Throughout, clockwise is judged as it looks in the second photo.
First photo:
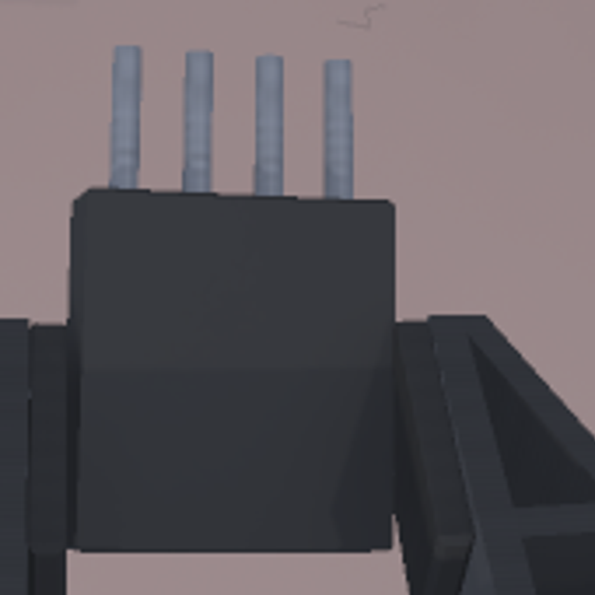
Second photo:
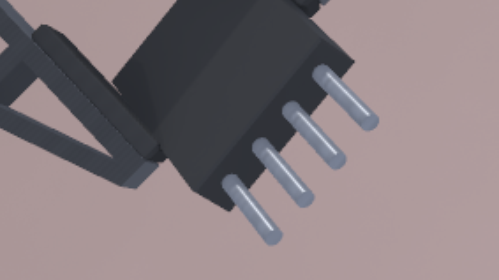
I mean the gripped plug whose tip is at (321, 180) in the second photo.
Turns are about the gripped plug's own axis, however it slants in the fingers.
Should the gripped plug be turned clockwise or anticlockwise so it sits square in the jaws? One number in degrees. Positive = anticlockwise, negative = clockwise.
-9
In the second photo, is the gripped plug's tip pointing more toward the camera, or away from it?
toward
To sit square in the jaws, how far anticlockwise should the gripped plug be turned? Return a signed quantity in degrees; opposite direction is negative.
-9
